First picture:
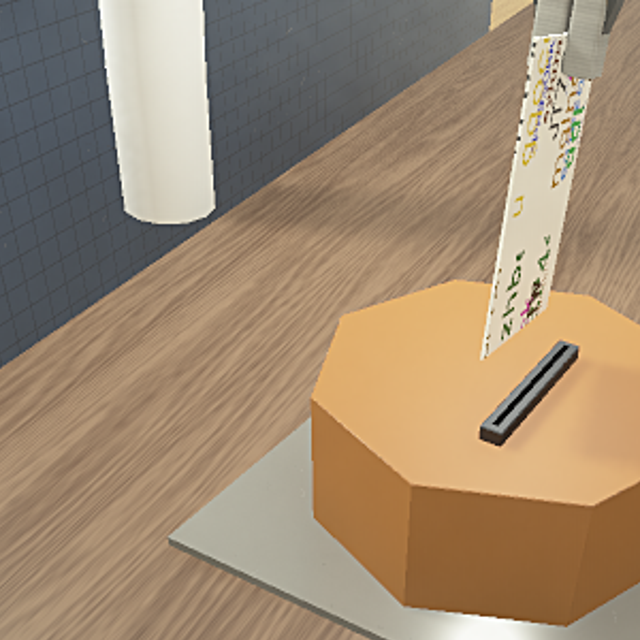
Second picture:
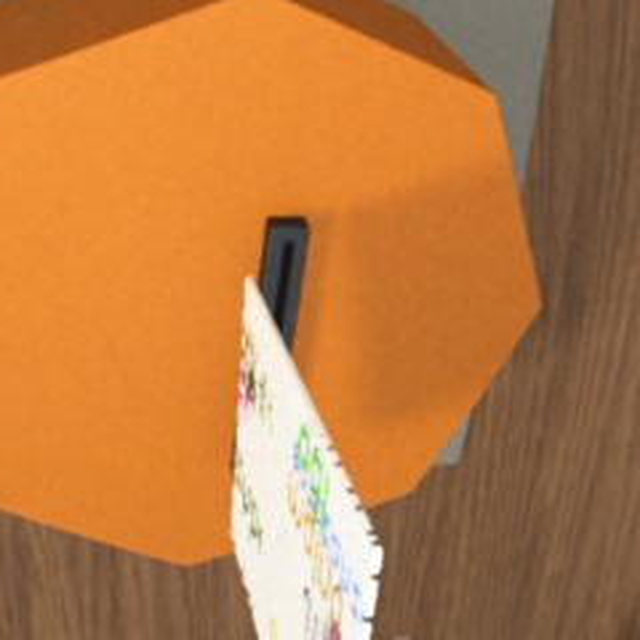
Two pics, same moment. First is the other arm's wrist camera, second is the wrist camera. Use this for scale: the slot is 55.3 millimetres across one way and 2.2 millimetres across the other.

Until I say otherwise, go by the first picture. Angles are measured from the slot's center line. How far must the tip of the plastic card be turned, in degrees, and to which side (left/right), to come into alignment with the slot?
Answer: 3 degrees, right

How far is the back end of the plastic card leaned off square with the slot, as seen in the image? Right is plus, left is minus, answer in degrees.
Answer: 3°

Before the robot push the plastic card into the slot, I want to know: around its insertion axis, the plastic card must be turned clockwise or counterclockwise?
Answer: Clockwise

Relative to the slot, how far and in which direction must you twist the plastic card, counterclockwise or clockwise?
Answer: Twist it 3° clockwise.

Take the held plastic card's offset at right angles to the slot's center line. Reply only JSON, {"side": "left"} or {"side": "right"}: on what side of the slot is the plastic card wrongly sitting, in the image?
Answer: {"side": "left"}

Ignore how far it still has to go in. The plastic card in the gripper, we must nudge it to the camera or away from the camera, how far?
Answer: To the camera, 3.1 mm.

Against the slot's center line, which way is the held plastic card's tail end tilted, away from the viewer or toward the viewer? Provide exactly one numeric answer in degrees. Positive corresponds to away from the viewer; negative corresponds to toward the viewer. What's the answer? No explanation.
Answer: 9
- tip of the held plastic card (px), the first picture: (515, 332)
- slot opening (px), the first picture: (533, 383)
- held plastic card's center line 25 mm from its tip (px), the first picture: (529, 254)
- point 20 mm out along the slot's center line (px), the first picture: (541, 328)
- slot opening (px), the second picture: (271, 364)
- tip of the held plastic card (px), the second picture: (241, 411)
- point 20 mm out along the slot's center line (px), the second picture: (290, 425)
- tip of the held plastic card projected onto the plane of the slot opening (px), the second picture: (229, 364)
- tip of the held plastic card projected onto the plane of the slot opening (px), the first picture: (510, 374)
